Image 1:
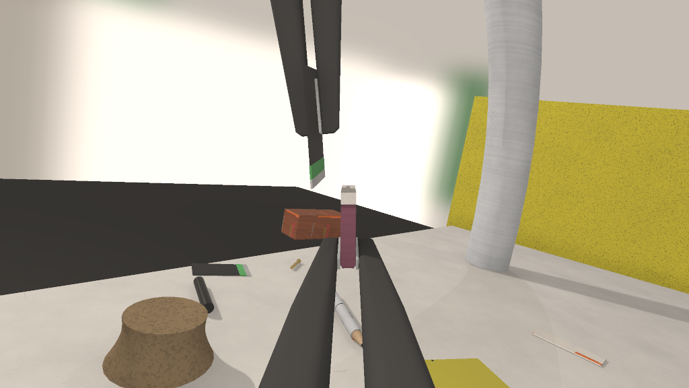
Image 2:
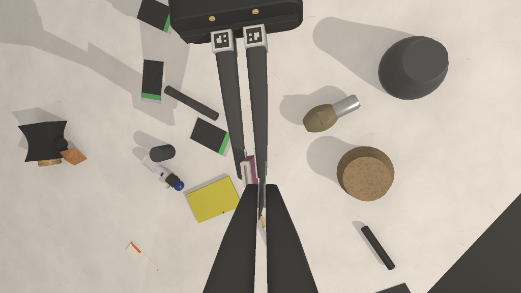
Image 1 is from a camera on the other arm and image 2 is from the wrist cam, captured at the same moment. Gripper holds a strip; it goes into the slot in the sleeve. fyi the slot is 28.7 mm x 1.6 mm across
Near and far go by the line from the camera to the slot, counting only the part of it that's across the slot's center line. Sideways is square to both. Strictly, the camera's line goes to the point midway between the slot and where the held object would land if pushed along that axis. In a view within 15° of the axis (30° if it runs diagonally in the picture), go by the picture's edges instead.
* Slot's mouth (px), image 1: (348, 188)
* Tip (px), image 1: (318, 182)
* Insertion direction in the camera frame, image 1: [-0.01, 0.99, 0.12]
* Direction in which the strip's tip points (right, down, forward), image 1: [0.05, 0.97, 0.22]
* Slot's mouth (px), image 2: (247, 185)
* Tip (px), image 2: (265, 181)
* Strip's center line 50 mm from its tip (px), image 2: (259, 193)
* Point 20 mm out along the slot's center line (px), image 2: (242, 192)
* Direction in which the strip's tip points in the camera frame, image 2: [0.08, -0.01, 1.00]
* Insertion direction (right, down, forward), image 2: [0.12, -0.12, 0.99]
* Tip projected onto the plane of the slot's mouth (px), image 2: (265, 180)
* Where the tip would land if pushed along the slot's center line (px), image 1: (318, 188)
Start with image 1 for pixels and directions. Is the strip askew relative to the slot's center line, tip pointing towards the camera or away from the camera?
Away
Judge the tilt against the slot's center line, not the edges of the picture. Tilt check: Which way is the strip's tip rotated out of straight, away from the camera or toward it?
The tip is rotated 6° away from the camera.
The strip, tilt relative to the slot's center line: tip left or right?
Right
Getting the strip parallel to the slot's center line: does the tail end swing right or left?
Right
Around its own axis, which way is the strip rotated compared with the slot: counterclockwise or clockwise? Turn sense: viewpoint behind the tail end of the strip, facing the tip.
Clockwise
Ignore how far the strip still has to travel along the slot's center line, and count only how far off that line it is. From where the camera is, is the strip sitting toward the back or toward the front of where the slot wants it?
front
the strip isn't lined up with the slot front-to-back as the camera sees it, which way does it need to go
back, away from the camera
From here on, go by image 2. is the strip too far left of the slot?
no
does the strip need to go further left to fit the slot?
yes
